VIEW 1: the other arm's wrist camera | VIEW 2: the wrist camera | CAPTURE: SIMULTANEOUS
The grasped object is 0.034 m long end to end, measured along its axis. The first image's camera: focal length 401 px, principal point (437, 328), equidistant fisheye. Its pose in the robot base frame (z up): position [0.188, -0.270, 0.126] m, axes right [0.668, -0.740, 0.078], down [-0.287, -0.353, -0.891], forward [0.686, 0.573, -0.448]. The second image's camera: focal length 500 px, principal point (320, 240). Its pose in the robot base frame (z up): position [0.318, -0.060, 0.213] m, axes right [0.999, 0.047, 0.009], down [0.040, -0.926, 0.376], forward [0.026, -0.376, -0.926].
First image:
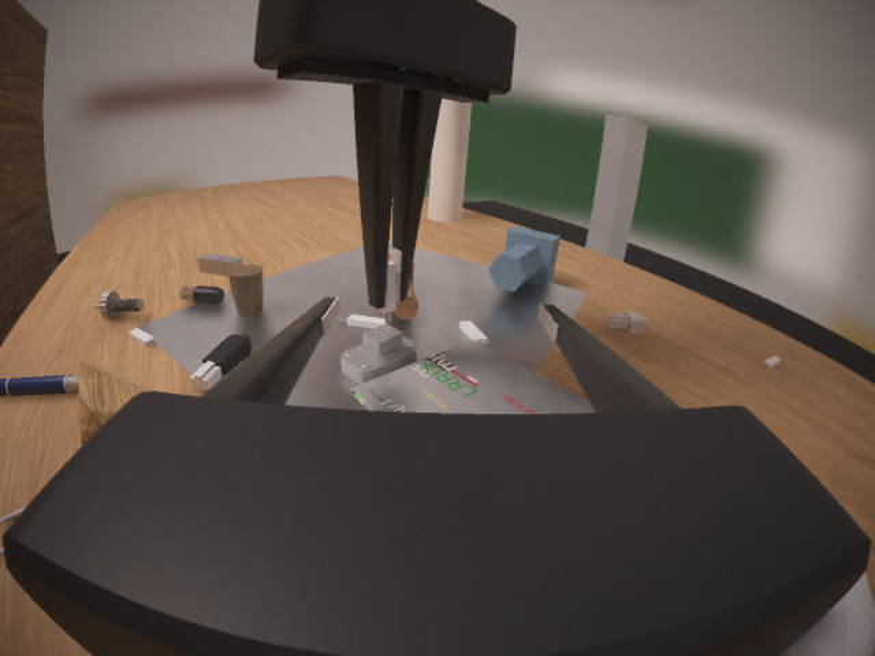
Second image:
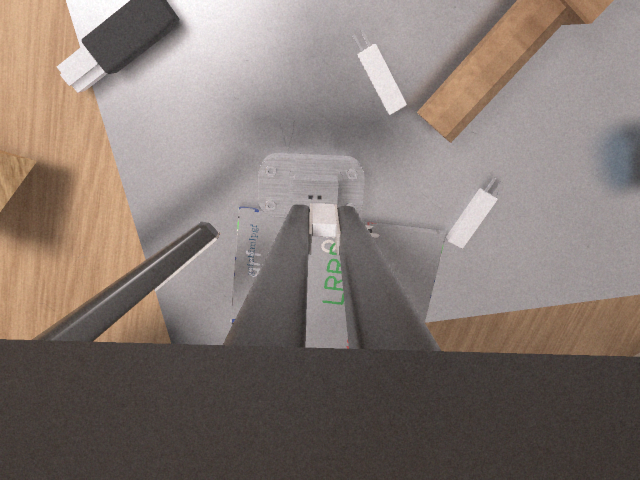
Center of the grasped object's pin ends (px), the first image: (388, 322)
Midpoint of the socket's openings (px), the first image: (383, 332)
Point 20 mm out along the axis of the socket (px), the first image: (383, 300)
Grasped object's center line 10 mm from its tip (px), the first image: (387, 305)
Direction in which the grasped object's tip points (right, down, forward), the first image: [-0.03, 0.91, 0.41]
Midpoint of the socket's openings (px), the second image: (315, 197)
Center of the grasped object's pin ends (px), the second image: (322, 204)
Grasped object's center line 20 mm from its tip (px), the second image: (323, 218)
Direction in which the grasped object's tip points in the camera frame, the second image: [-0.01, -0.32, 0.95]
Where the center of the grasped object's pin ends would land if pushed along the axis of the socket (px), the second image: (322, 200)
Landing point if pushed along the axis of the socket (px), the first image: (388, 331)
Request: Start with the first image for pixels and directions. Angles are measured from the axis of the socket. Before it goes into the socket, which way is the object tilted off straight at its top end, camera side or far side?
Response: Far side
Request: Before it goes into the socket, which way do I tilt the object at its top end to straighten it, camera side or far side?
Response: Camera side
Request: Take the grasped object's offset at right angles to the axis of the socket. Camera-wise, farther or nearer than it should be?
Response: Farther
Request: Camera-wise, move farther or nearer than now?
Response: Nearer
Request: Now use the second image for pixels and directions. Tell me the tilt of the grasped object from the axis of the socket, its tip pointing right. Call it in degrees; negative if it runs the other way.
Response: 0
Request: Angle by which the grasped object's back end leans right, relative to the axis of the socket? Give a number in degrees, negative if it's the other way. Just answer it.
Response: 0
